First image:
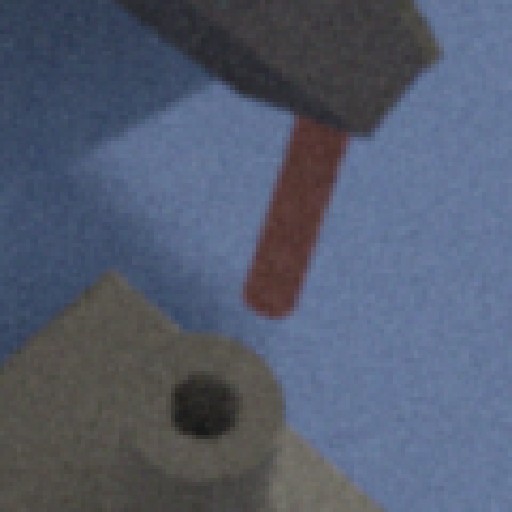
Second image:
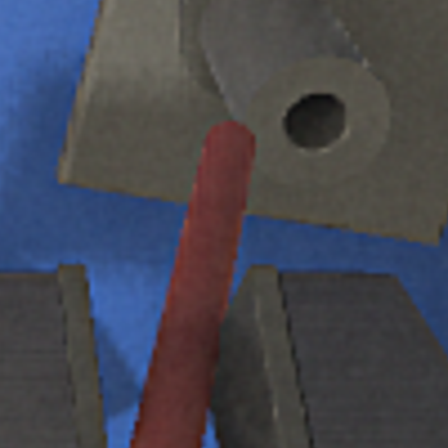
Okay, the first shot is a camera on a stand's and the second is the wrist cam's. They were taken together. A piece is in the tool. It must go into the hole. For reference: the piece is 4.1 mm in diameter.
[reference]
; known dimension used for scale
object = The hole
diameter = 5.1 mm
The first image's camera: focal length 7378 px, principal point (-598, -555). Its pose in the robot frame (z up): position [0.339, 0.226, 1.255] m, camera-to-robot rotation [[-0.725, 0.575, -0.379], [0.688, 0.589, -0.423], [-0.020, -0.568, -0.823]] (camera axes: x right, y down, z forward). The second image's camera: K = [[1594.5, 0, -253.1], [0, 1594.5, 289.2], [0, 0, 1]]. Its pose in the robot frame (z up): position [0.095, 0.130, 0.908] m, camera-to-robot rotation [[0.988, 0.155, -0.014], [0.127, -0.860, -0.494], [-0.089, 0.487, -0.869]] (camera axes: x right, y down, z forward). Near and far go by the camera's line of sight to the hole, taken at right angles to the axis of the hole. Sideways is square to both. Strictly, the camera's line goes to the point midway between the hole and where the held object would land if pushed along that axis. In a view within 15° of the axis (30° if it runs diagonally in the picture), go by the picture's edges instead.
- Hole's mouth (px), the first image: (202, 405)
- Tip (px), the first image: (269, 297)
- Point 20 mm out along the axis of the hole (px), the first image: (222, 272)
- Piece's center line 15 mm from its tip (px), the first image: (312, 159)
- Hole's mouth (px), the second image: (316, 123)
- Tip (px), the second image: (230, 144)
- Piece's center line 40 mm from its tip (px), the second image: (173, 411)
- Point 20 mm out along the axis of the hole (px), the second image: (377, 232)
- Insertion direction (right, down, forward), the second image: [0.09, -0.49, 0.87]
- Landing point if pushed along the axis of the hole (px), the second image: (220, 121)
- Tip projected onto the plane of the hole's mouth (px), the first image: (264, 327)
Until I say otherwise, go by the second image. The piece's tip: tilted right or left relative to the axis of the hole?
Right
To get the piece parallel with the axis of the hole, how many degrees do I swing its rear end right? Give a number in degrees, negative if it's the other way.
13
